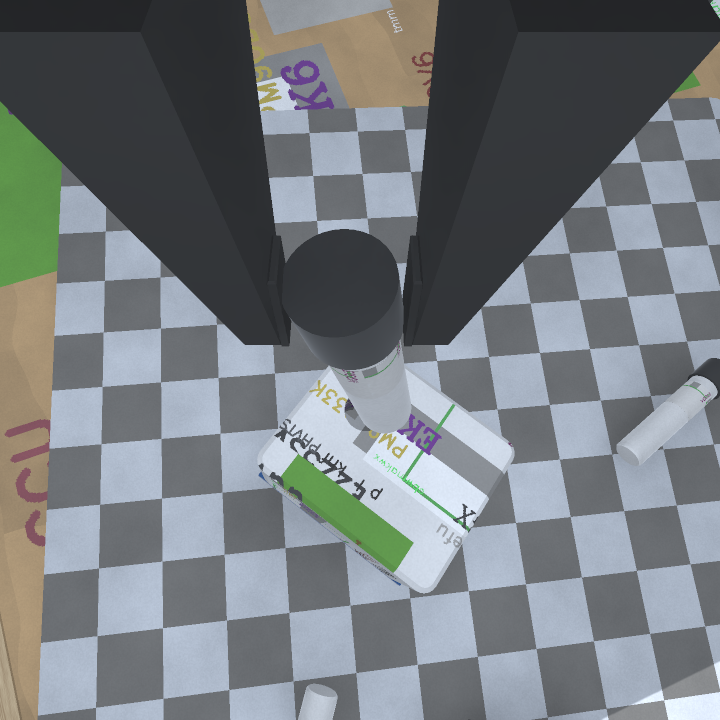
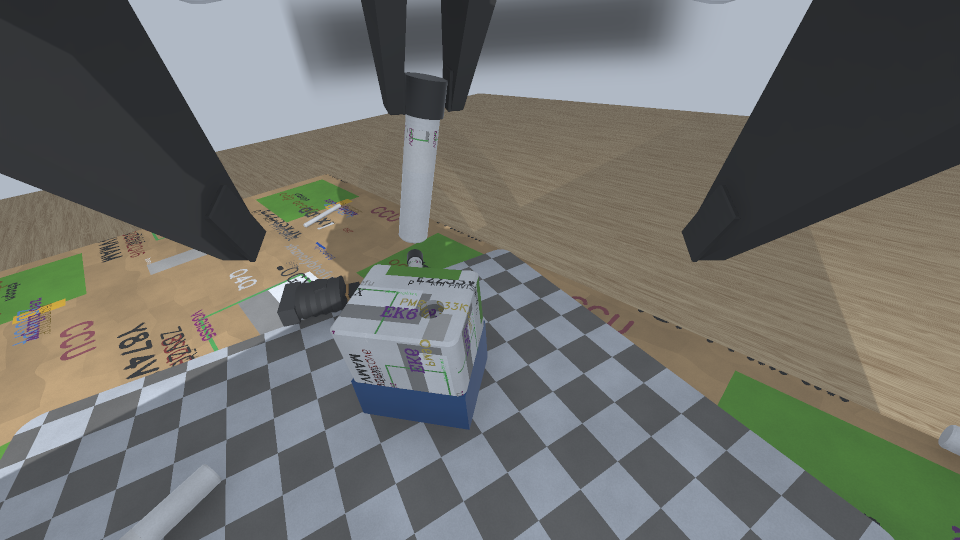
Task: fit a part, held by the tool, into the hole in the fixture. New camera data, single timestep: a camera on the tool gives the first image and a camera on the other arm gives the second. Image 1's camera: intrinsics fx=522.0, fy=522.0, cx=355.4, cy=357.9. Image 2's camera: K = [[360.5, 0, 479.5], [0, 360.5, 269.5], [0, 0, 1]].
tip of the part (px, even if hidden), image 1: (385, 408)
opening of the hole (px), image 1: (365, 410)
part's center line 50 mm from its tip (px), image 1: (361, 343)
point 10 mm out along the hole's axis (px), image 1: (369, 404)
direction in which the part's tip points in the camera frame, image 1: [0.14, 0.33, 0.93]
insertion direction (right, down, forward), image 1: [-0.12, 0.31, 0.94]
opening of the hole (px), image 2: (431, 309)
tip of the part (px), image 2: (412, 236)
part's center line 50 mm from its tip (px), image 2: (421, 139)
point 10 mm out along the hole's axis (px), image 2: (428, 296)
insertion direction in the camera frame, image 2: [0.08, 0.78, 0.62]
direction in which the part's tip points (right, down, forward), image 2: [-0.17, 0.82, 0.55]
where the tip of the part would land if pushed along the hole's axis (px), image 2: (427, 299)
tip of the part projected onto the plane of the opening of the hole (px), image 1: (363, 435)

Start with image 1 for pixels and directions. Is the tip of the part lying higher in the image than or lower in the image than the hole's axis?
lower

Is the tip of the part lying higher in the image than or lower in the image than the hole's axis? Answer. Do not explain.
lower

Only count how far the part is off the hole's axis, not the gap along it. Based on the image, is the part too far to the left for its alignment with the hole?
Yes

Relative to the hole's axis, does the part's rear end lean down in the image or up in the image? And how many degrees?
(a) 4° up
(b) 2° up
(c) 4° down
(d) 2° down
b

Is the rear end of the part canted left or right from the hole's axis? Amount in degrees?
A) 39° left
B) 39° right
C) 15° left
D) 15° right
C

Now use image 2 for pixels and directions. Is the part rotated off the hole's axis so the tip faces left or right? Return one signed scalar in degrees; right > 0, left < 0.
-15
